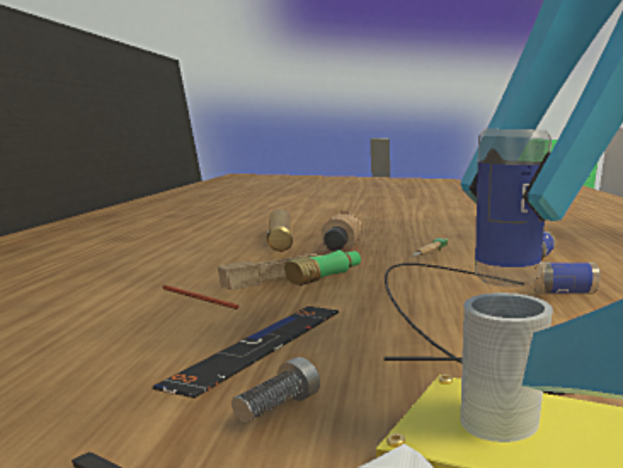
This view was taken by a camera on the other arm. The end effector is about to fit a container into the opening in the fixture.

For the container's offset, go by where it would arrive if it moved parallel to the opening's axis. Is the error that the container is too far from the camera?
Yes

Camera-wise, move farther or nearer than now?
Nearer

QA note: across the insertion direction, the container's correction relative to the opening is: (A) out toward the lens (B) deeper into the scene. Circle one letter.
A

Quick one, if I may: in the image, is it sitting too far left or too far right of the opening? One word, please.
left

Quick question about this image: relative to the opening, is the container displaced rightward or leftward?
It's displaced leftward.
